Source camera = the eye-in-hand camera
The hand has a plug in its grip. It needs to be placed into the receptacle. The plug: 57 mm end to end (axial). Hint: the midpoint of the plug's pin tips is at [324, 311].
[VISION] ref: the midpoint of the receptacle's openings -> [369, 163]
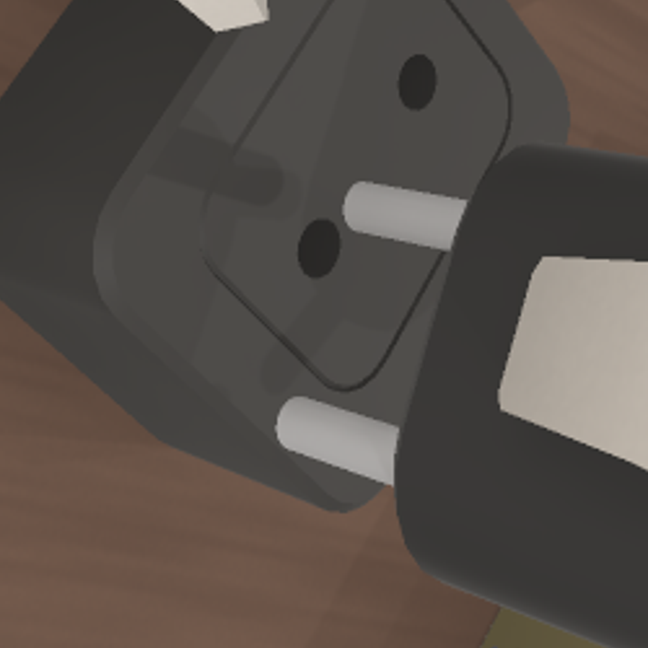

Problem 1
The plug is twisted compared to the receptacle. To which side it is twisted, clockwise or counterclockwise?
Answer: Counterclockwise
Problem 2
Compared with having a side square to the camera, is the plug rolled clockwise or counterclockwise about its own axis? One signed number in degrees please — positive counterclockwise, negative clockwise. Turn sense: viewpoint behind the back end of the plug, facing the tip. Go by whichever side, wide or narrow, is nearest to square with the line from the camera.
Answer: -5.0
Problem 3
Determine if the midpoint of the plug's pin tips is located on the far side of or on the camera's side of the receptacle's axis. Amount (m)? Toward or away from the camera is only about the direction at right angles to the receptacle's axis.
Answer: Camera's side, 0.0070 m
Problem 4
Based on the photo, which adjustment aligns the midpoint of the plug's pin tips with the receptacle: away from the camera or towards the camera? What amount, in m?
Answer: Away, 0.0070 m
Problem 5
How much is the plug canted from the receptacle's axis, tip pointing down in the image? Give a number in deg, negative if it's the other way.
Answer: 0.8
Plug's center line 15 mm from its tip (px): [458, 346]
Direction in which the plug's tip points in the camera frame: [-0.70, -0.01, 0.71]
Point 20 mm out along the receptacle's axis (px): [540, 195]
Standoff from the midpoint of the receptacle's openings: 0.0050 m
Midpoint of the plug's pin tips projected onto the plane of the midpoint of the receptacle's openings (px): [284, 300]
